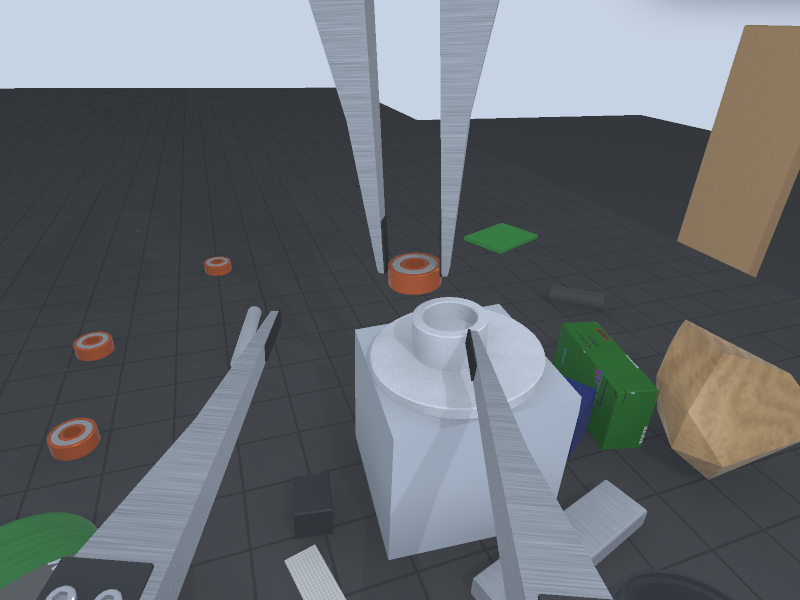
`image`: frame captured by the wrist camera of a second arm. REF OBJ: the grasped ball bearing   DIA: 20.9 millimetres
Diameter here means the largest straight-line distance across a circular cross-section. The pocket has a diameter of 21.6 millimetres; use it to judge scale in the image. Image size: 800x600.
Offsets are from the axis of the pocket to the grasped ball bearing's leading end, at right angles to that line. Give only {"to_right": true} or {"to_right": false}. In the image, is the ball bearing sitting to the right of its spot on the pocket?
{"to_right": false}
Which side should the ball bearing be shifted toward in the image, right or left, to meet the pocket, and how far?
Right, 13.5 mm
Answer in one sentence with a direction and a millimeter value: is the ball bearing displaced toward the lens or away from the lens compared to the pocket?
It is displaced 7.3 mm away from the lens.
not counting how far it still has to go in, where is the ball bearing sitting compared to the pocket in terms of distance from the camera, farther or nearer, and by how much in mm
farther, 7.3 mm
